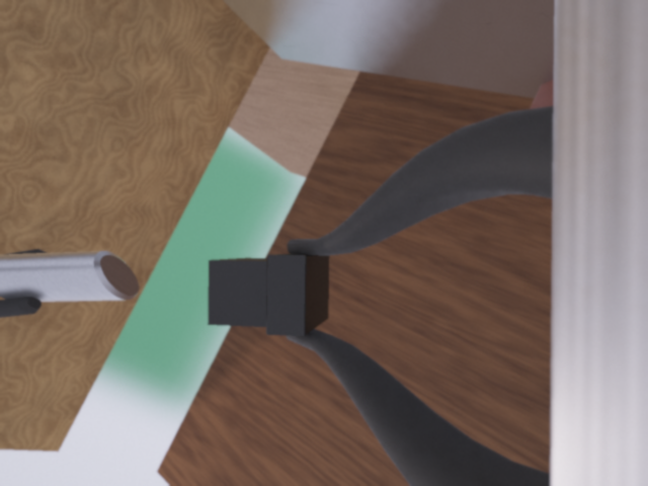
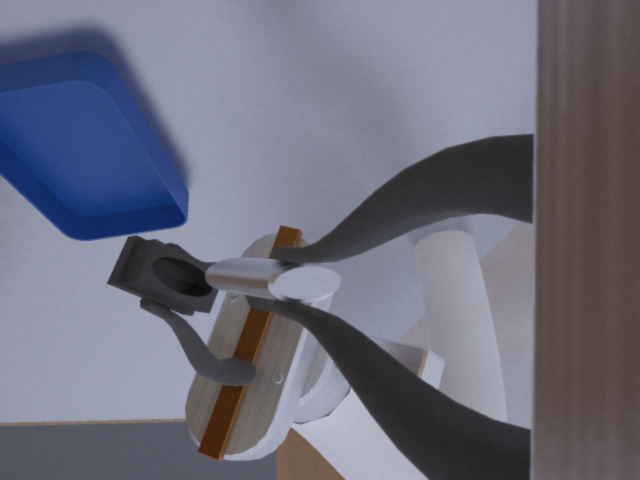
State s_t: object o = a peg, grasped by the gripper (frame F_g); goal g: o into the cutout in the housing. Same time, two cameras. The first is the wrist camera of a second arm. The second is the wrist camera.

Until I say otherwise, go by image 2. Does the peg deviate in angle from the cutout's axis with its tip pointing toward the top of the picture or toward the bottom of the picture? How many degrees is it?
up, 3 degrees
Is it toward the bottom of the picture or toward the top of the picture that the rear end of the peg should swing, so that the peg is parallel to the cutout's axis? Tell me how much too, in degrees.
up, 3 degrees
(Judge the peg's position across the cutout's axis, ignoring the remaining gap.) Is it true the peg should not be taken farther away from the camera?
Yes
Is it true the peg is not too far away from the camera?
No
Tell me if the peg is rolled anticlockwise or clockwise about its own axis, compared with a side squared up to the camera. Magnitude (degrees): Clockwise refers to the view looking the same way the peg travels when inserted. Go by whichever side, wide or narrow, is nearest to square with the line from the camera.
anticlockwise, 8 degrees
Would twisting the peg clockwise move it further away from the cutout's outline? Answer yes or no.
No
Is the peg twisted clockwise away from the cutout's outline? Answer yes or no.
No
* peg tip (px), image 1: (120, 276)
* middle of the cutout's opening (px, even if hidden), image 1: (228, 288)
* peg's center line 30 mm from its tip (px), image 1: (19, 279)
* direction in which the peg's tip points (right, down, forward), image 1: [0.99, -0.04, -0.16]
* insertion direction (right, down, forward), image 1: [0.98, 0.01, -0.18]
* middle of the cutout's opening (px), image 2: (183, 277)
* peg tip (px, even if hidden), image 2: (238, 274)
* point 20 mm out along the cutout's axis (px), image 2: (211, 277)
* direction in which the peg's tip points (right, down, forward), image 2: [-0.62, -0.01, 0.78]
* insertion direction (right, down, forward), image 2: [-0.62, 0.04, 0.78]
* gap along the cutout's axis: 28.9 mm
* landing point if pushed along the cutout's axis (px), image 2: (195, 274)
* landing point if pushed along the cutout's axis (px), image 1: (224, 278)
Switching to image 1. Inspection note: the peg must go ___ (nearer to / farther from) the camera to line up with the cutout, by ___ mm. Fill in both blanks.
Farther from, 3.8 mm
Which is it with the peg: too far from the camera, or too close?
Too close to the camera, 3.8 mm.
